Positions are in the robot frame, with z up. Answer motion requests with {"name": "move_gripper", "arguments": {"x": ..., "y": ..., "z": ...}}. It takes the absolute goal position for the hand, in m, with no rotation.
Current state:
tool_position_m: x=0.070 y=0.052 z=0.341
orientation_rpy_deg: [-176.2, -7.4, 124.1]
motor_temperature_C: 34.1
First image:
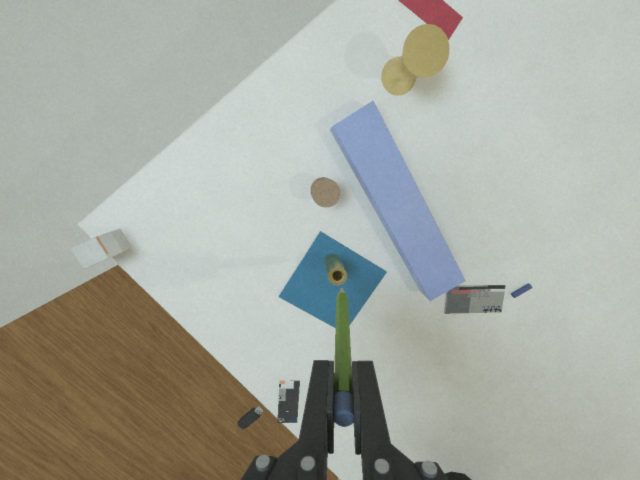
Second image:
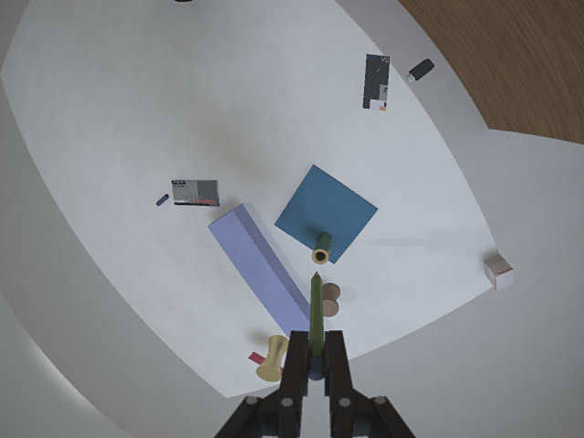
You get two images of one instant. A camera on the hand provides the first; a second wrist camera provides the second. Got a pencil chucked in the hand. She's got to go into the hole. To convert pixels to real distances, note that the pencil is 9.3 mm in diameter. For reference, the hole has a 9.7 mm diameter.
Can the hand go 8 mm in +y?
{"name": "move_gripper", "arguments": {"x": 0.070, "y": 0.060, "z": 0.341}}
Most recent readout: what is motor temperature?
34.1 C
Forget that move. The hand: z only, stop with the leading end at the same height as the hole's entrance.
{"name": "move_gripper", "arguments": {"x": 0.070, "y": 0.052, "z": 0.312}}
